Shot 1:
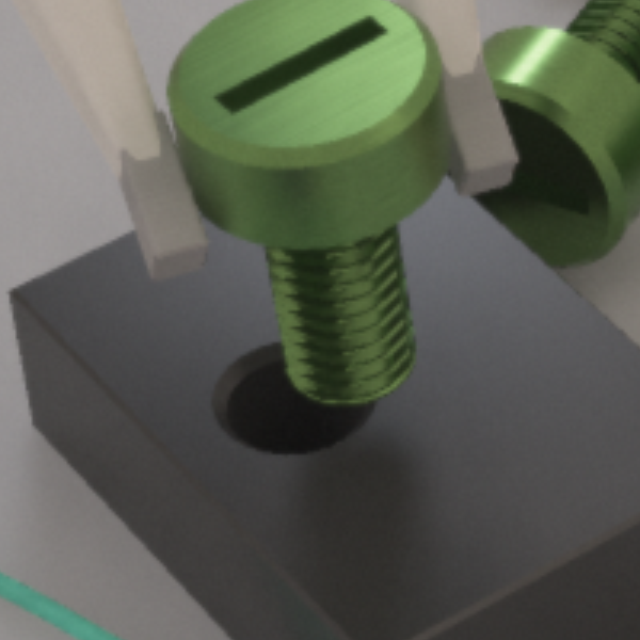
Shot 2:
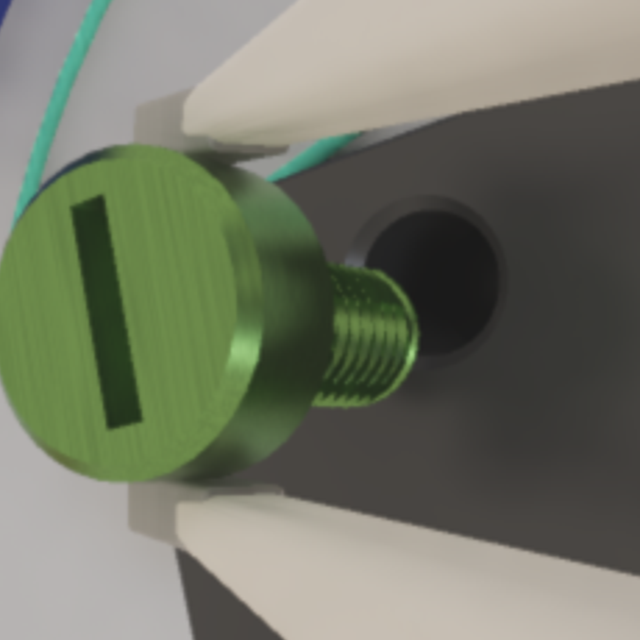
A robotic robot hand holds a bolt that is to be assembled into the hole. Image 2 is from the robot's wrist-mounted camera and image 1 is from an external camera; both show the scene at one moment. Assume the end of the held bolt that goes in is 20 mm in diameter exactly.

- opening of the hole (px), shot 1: [294, 396]
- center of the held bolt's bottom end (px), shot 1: [352, 362]
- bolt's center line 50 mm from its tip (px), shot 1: [308, 104]
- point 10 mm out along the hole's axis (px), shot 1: [289, 347]
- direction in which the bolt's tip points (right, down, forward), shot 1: [0.09, 0.67, 0.73]
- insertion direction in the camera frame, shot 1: [0.04, 0.69, 0.73]
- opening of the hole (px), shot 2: [421, 282]
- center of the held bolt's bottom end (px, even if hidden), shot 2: [355, 337]
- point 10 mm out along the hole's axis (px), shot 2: [388, 280]
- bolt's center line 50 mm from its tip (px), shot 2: [144, 315]
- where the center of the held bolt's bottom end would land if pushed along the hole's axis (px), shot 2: [385, 337]
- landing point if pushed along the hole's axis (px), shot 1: [356, 405]
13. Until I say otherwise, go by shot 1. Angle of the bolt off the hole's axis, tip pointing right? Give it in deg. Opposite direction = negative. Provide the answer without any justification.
3
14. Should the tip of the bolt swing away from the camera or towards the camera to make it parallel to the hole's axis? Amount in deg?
towards, 1 deg
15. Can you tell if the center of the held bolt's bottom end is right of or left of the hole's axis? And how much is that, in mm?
right, 9 mm
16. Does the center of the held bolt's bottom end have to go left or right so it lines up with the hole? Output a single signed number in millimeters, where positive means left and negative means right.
9
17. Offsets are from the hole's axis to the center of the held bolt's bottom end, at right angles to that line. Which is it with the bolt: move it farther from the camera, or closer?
Move it farther from the camera, 3 mm.
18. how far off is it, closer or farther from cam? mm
closer, 3 mm
